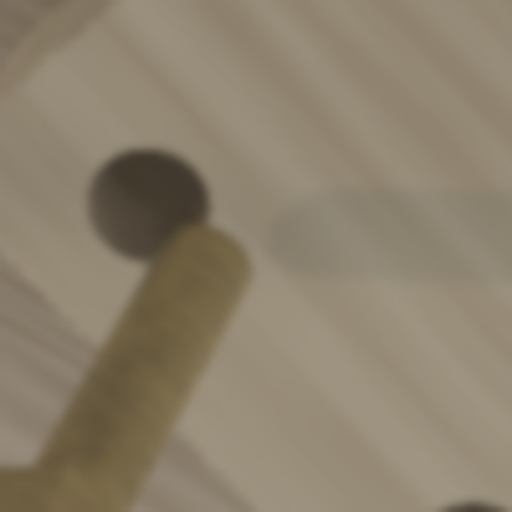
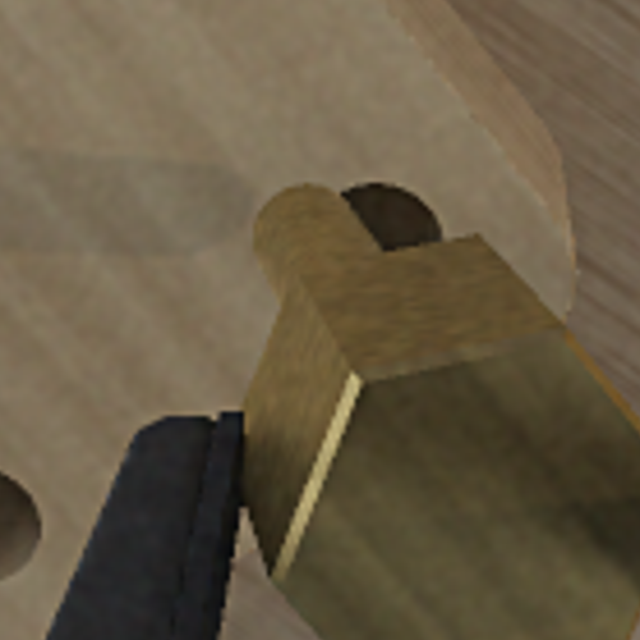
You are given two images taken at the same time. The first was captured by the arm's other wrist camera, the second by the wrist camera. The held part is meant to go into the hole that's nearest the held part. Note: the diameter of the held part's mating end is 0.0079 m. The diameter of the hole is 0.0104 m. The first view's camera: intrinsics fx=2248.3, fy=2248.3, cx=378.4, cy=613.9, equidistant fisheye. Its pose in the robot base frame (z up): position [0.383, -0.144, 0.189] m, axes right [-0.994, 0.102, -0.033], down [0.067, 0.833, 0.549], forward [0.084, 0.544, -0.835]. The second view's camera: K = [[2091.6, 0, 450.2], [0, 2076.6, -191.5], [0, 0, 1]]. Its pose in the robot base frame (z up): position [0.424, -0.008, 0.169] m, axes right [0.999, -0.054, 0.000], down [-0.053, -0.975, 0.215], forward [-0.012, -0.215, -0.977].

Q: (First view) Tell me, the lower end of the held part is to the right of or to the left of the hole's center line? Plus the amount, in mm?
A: right, 6 mm

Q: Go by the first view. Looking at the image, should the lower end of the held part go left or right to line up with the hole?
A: left

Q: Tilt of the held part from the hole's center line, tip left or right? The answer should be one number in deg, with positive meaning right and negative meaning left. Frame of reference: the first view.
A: 9

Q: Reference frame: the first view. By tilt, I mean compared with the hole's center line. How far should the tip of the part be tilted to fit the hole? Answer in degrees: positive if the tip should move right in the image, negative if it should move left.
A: -9°

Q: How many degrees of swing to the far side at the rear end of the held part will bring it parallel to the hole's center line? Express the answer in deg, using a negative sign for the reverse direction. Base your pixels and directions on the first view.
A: -13

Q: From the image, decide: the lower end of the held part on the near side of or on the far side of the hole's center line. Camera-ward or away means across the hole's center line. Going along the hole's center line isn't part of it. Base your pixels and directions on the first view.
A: far side

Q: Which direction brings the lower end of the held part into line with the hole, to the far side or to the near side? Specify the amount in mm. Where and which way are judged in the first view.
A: near side, 1 mm

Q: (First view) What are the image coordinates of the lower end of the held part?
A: (205, 265)

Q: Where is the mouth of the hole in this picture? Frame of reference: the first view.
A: (148, 206)

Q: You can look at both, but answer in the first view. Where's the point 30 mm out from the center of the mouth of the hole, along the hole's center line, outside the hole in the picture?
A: (95, 372)

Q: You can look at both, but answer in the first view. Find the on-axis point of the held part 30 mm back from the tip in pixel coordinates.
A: (76, 498)

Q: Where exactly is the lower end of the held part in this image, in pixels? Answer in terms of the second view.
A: (305, 236)

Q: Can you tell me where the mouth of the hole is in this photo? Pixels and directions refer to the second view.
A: (376, 246)

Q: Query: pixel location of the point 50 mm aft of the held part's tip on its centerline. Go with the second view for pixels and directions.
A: (459, 487)

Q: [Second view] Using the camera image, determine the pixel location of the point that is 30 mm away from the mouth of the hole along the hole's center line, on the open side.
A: (359, 446)

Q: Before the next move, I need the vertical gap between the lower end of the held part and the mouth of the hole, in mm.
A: 5 mm

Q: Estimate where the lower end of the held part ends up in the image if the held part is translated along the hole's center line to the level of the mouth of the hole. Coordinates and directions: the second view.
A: (310, 207)

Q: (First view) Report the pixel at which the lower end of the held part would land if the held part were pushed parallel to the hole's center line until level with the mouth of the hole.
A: (212, 239)

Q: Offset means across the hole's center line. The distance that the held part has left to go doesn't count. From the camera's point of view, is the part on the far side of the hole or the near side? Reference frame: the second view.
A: The near side
